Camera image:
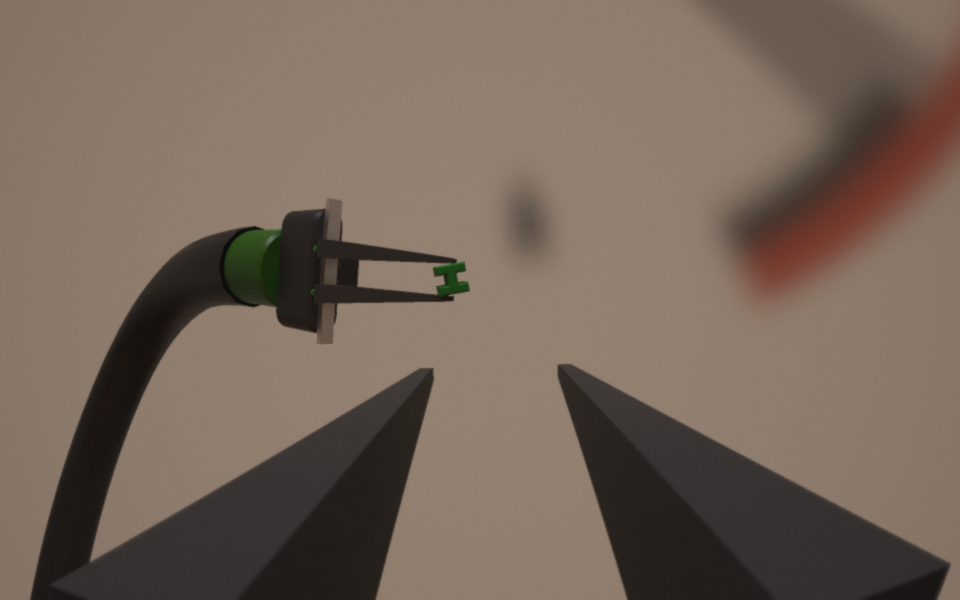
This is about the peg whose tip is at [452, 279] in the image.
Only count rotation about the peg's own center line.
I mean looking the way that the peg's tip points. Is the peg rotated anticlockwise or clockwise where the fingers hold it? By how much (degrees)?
Clockwise, 15°

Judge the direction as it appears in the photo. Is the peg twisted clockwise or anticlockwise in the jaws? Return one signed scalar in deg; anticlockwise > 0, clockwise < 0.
15
